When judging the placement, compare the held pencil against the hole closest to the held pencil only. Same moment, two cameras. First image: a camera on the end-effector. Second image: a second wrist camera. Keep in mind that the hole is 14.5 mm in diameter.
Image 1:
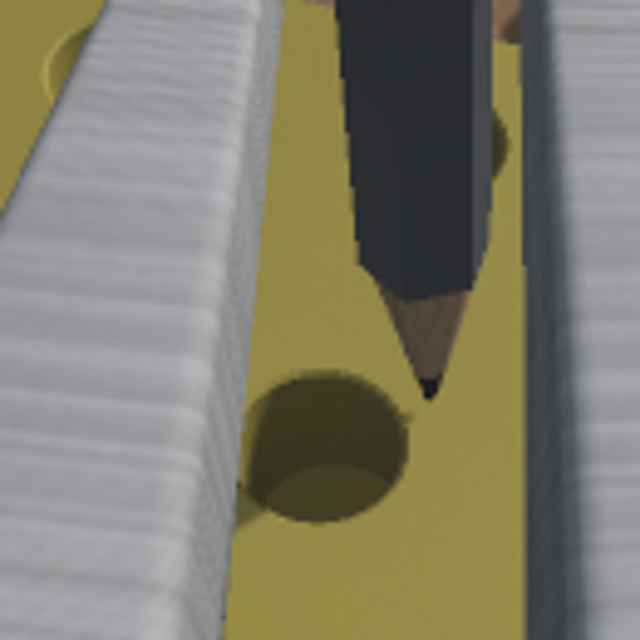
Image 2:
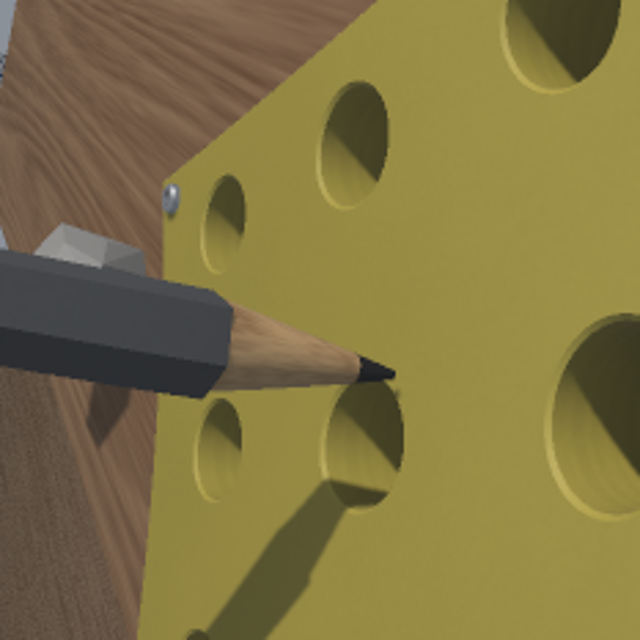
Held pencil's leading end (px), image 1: (430, 396)
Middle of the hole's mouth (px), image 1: (317, 445)
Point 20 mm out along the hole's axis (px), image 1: (299, 337)
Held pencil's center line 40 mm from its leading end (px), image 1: (418, 81)
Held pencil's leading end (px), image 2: (393, 375)
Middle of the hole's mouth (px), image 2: (359, 443)
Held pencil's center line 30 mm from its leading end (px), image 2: (120, 328)
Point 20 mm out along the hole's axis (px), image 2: (200, 438)
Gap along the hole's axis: 2 mm
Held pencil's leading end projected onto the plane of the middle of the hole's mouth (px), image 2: (406, 375)
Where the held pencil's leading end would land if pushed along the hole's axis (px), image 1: (430, 405)
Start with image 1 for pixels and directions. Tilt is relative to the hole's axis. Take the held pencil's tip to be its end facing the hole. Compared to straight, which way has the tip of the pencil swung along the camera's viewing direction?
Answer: Toward the camera
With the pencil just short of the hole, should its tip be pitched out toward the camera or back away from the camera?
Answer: Back away from the camera
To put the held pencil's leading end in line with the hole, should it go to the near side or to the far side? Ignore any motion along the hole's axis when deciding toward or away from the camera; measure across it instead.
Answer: Near side
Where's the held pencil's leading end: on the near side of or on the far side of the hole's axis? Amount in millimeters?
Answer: Far side, 3 mm
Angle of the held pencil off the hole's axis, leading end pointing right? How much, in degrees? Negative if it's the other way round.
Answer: 0
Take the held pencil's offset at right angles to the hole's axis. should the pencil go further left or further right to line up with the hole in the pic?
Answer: further left
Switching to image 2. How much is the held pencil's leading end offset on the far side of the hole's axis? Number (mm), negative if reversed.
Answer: -7
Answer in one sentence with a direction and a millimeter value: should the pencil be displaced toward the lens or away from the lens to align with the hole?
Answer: It should be displaced 7 mm away from the lens.
